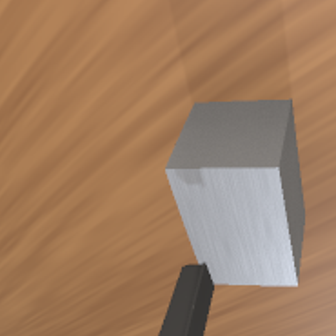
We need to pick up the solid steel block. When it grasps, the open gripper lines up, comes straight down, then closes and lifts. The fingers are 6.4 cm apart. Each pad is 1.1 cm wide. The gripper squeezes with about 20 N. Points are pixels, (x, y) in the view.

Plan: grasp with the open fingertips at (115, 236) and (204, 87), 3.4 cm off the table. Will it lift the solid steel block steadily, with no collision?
No.
